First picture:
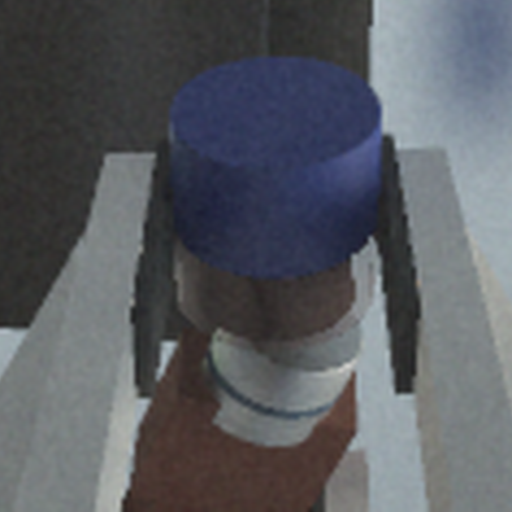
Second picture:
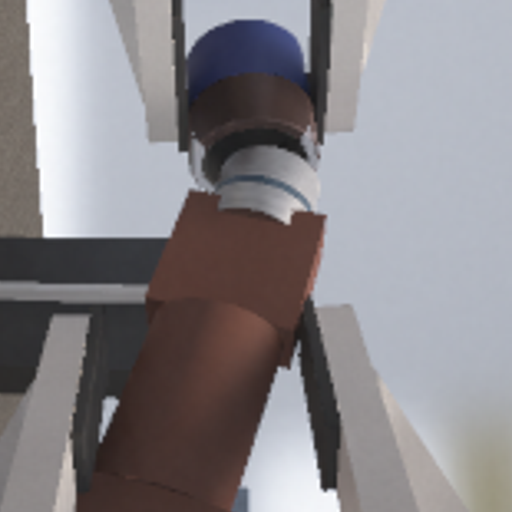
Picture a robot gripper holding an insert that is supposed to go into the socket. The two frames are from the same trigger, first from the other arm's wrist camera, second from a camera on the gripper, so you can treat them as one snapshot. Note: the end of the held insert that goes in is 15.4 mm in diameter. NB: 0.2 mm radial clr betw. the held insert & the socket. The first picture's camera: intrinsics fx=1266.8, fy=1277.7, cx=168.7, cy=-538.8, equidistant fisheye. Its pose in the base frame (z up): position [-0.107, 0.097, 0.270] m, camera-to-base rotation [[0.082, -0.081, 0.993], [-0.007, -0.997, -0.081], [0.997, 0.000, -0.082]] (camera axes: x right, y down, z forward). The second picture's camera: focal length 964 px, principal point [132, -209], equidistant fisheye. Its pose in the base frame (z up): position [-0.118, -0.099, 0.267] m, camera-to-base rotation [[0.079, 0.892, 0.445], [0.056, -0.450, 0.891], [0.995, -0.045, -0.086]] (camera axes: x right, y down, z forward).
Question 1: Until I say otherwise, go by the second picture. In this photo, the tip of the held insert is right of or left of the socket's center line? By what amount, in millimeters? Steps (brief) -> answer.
Tip at [272, 177], socket at [254, 164]
Gap along the axis ≈ 4.1 mm
Pushed straight in, it lands at [270, 158]
Its miss has a component of 15.7 px right
Scale that way ≈ 6.4 px/mm
Offset = 15.7 / 6.4 = 2.5 mm
So: right, 2.5 mm
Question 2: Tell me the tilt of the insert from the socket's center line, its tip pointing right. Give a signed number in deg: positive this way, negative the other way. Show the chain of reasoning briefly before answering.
Tip at [272, 177]
50 mm back along its center line: [169, 466]
If it were straight, that would be at [301, 475]
The difference has a component of 131.4 px left
At about 8.35 px/mm, that's 131.4 / 8.35 = 15.7 mm
Its back end leans asin(15.7 / 50) = 18° that way, so its tip points right
So: 18
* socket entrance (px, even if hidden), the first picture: [275, 289]
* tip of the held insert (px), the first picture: [298, 323]
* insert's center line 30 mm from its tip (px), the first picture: [213, 482]
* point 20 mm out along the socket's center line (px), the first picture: [274, 412]
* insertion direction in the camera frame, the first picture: [-0.04, -1.00, -0.07]
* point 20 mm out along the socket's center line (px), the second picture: [263, 265]
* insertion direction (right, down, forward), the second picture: [0.03, -0.44, 0.90]
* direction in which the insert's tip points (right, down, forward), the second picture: [0.34, -0.45, 0.83]
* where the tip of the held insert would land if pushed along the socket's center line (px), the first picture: [298, 296]
